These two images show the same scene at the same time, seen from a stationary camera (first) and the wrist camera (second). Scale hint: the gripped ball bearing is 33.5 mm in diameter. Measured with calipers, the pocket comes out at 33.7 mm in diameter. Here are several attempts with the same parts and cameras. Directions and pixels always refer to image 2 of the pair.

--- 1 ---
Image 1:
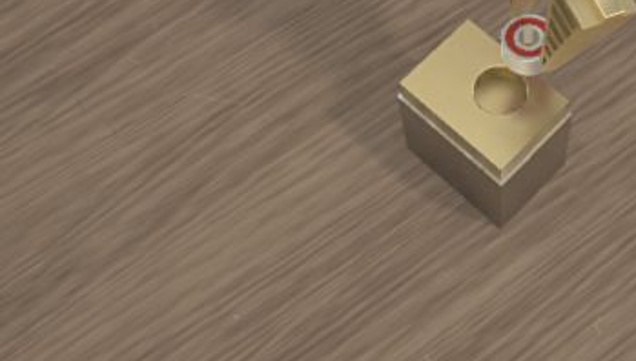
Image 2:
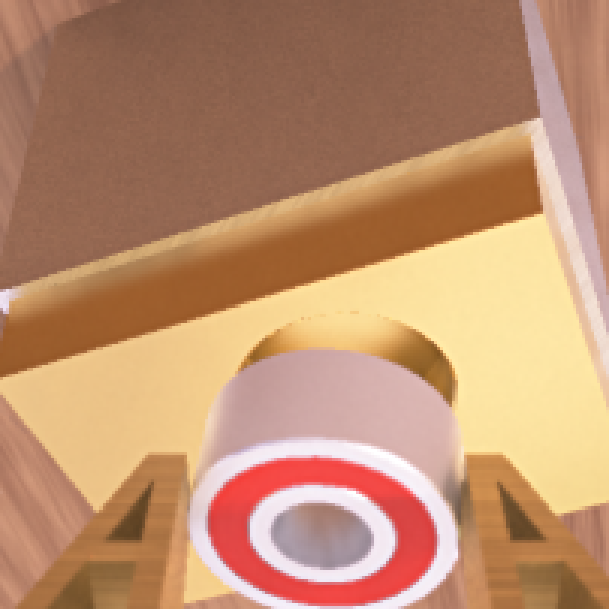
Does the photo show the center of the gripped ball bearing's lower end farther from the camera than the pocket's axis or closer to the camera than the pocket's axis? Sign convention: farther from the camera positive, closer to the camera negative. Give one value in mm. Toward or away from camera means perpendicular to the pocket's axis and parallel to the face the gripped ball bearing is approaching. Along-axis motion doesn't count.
-20.3
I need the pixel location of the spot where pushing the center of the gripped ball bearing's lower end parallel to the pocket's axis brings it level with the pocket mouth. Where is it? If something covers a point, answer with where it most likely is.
(333,297)
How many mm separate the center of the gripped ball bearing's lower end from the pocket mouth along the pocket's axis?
29.1 mm

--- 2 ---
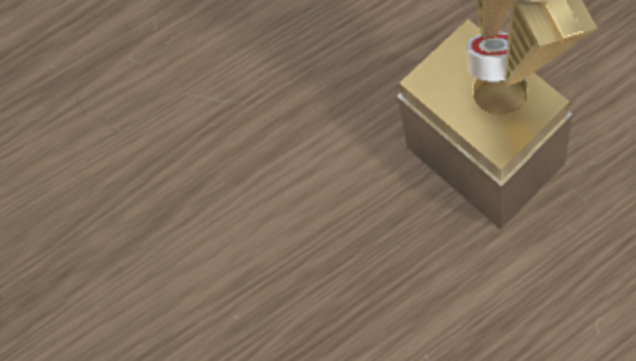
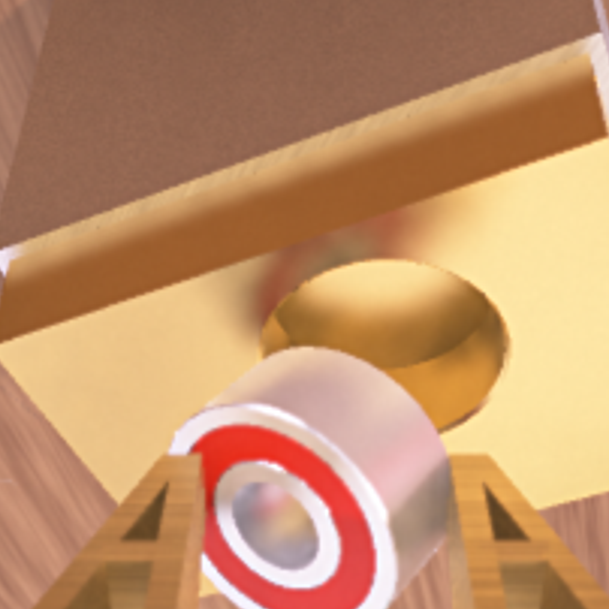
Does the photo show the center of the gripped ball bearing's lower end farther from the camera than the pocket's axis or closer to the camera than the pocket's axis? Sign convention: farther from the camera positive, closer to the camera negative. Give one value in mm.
+0.2
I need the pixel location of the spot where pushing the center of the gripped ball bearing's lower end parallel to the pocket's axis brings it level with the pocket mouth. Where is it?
(338,361)
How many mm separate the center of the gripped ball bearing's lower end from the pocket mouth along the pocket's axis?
19.3 mm

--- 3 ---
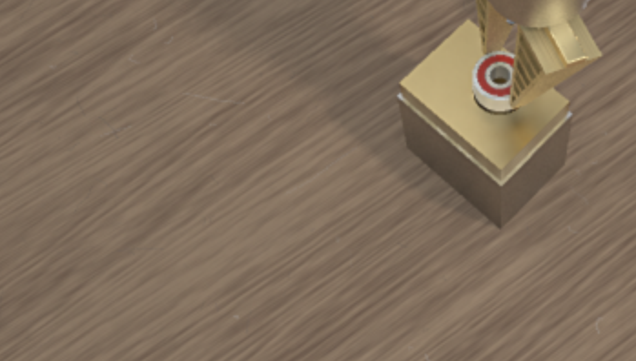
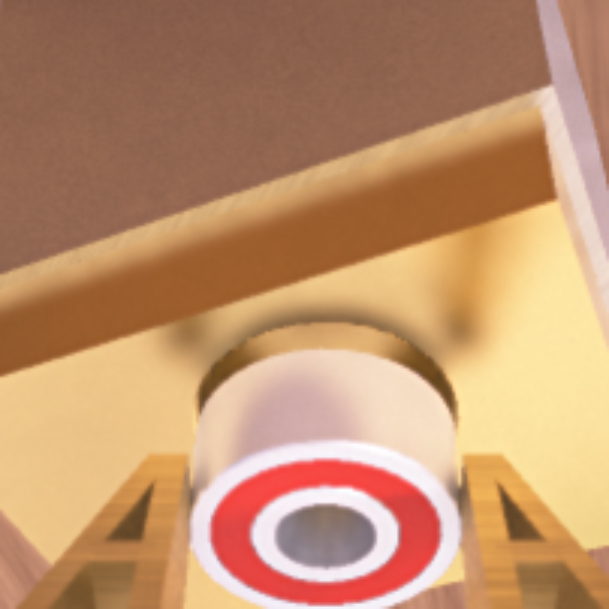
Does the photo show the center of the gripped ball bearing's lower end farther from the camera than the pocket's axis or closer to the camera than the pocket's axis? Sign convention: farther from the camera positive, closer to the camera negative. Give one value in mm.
0.0
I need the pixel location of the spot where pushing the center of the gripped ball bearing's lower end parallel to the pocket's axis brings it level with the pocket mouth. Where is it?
(325,422)
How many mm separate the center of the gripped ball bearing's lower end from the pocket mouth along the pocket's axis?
4.0 mm
